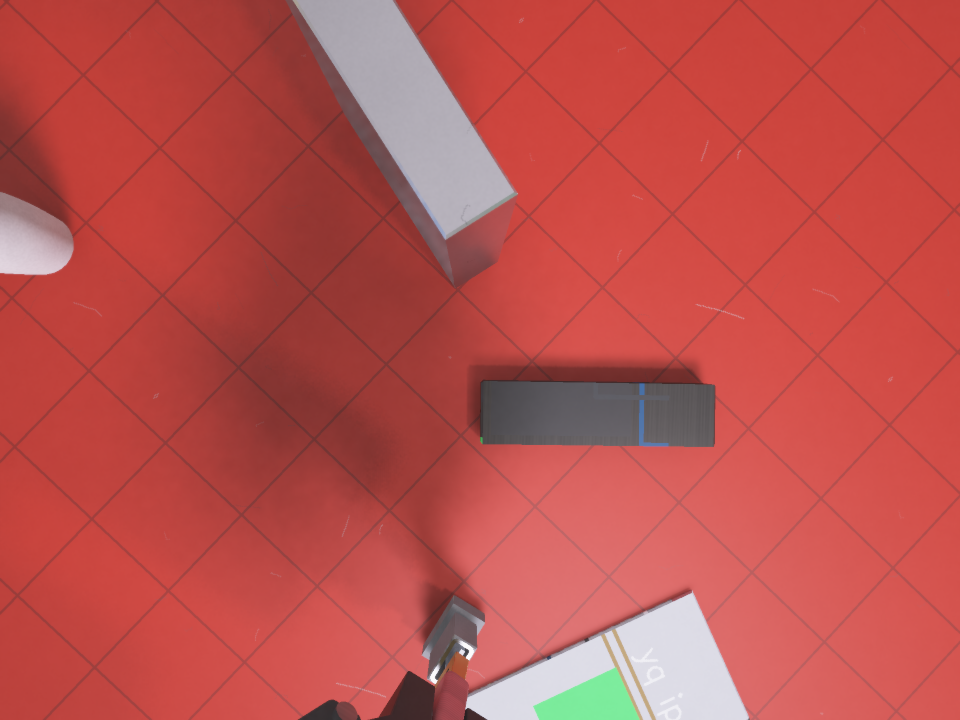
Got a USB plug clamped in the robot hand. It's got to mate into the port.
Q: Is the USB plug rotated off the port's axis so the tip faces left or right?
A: Right
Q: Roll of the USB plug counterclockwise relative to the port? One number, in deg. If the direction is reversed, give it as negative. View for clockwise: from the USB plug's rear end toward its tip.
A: -1
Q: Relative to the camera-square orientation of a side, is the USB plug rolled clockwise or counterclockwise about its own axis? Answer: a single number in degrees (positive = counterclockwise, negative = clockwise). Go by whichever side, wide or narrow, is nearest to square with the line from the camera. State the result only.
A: -19
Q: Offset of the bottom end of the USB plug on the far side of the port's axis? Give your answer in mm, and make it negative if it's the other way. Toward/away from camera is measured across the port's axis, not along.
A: -0.1
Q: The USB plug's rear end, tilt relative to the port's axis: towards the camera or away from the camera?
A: Towards
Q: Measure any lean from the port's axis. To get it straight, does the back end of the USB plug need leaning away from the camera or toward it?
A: Away from the camera
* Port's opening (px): (452,664)
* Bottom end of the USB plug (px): (451,672)
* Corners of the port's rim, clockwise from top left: (455,641), (470,650), (448,686), (433,678)
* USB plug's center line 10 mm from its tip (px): (446,694)
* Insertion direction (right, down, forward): [-0.02, 0.00, 1.00]
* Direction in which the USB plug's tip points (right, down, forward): [0.08, 0.07, 0.99]
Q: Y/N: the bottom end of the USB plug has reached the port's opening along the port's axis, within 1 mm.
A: No
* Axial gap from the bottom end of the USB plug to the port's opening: 4.0 mm
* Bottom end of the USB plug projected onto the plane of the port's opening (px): (452,663)
